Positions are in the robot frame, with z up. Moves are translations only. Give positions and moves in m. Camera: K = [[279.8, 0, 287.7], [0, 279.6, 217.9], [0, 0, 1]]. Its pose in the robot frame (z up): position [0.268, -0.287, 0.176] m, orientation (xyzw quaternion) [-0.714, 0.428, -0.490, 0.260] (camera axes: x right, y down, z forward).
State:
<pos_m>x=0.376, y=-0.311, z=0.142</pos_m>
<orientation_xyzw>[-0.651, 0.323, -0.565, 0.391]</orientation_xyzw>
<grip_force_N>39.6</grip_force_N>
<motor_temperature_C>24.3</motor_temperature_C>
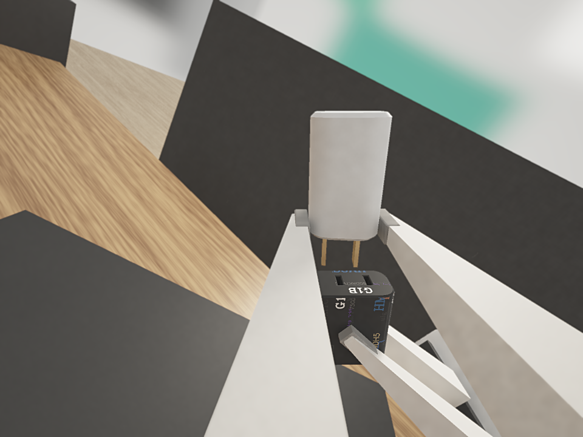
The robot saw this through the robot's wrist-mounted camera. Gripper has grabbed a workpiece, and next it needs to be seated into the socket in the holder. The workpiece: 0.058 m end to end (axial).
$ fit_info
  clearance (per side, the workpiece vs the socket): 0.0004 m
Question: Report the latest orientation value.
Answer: [-0.651, 0.323, -0.565, 0.391]
